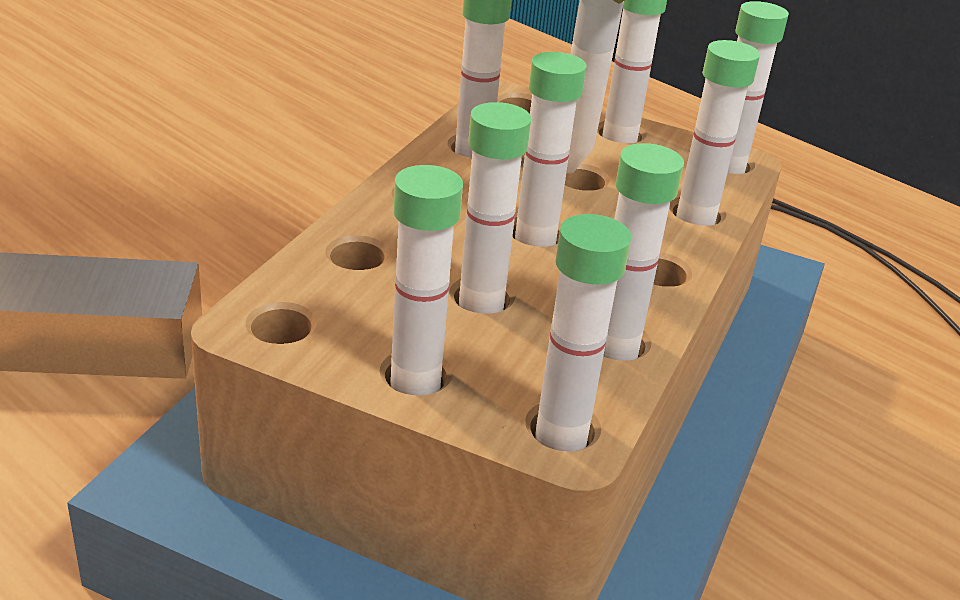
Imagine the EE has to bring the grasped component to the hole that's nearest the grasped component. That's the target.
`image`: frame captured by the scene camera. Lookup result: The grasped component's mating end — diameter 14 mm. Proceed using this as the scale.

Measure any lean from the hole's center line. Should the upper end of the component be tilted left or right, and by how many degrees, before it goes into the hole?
Left, 2 degrees

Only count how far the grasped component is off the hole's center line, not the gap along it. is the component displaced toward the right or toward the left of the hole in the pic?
toward the left

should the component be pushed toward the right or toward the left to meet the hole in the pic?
toward the right

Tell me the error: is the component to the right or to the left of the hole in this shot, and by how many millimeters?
To the left, 4.9 millimeters

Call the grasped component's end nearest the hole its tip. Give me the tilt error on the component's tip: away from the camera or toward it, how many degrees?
Away from the camera, 9°
